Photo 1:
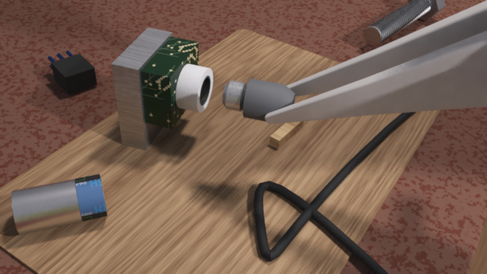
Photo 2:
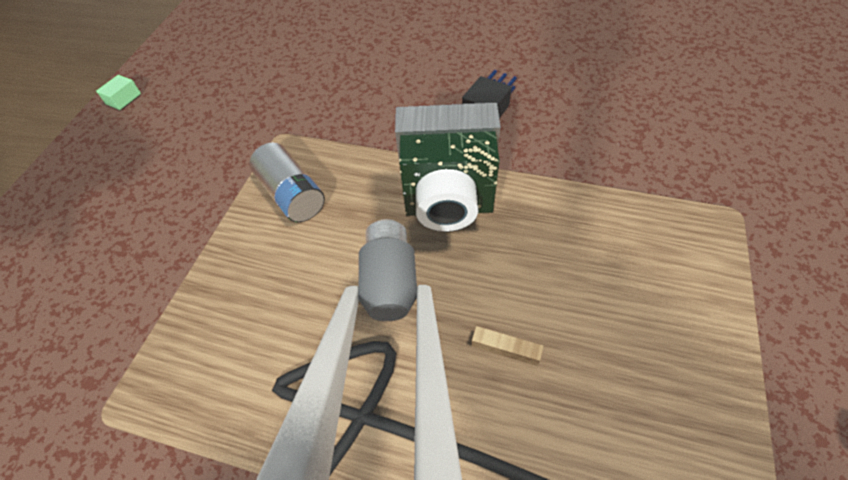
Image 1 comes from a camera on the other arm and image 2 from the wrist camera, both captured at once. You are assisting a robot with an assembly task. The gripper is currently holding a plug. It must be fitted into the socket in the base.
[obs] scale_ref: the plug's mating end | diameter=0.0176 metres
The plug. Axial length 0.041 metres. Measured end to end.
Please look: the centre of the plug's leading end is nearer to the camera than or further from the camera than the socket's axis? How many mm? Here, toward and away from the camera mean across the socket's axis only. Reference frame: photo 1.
34.7 mm nearer
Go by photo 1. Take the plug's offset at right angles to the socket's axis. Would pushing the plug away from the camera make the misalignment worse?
No
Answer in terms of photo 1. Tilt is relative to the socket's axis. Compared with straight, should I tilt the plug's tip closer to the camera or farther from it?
Farther from the camera.
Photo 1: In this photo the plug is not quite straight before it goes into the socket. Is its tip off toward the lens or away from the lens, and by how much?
Toward the lens, 3°
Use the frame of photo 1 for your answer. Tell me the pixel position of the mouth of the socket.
(205, 90)
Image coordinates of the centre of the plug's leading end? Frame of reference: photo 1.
(225, 93)
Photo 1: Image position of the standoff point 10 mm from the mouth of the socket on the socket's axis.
(219, 93)
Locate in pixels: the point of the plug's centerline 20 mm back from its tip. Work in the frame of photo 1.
(257, 99)
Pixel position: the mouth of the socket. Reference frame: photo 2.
(447, 212)
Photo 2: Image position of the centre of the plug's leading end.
(385, 227)
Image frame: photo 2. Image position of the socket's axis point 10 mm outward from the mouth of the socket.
(447, 229)
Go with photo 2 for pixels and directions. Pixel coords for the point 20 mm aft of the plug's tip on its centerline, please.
(387, 266)
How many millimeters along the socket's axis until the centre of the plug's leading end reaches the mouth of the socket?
23.2 mm
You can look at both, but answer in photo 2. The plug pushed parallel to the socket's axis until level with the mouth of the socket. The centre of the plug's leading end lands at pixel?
(387, 187)
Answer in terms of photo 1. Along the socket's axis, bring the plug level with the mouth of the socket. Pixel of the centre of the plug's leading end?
(189, 85)
